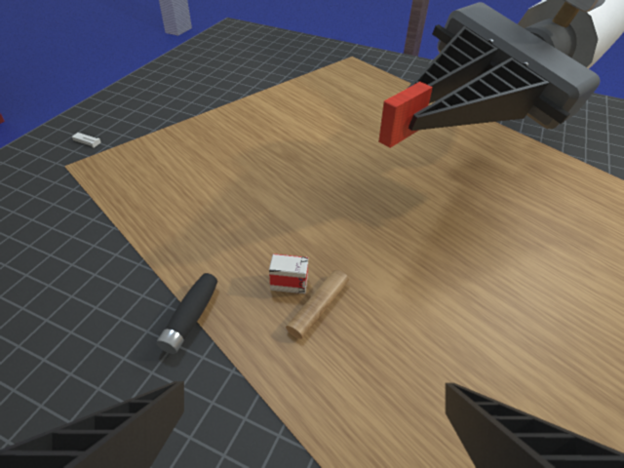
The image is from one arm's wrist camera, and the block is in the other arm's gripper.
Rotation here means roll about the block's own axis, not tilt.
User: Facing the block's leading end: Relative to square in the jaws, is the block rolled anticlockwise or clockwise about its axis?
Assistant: anticlockwise
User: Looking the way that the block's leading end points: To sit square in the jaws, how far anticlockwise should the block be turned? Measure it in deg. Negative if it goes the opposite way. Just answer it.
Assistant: 13
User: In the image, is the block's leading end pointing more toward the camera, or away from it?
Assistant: toward
